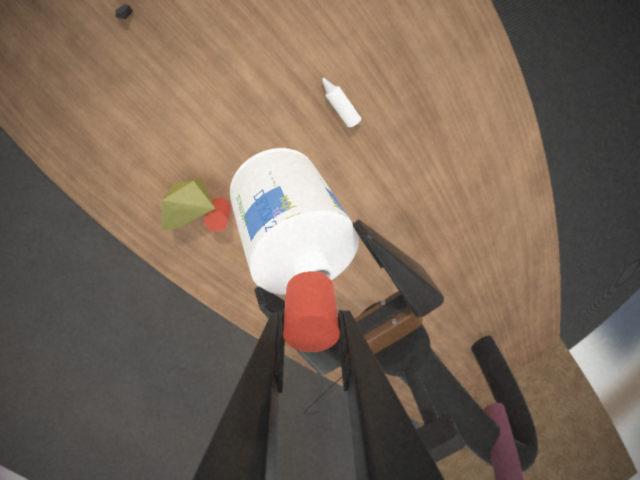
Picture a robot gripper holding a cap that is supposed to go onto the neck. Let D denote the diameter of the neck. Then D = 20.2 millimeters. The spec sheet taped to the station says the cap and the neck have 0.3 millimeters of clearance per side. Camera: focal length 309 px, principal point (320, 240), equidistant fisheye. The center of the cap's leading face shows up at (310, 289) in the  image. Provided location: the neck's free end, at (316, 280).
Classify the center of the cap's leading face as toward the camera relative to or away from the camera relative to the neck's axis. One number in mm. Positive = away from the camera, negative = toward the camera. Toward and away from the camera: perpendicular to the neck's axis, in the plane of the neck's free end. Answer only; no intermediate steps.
-2.7

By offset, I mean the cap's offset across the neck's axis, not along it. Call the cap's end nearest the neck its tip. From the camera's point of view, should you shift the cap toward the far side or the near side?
The far side

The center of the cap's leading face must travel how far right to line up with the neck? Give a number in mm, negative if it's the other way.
5.4

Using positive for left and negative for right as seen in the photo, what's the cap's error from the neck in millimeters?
+5.4 mm

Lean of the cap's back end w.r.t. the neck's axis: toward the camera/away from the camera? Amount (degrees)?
20 degrees toward

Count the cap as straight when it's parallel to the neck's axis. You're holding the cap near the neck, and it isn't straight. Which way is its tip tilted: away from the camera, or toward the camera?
away

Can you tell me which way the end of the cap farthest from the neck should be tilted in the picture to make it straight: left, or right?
Right

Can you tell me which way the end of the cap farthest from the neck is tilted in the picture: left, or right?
Left

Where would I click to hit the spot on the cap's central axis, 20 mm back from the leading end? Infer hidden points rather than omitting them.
(310, 316)

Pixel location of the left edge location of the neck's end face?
(300, 287)

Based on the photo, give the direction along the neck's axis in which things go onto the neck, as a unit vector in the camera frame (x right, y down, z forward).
[-0.36, -0.68, 0.63]

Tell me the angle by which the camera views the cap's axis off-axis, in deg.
41

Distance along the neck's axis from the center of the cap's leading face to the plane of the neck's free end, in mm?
5.7 mm

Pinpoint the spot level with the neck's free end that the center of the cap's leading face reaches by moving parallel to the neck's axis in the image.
(306, 281)
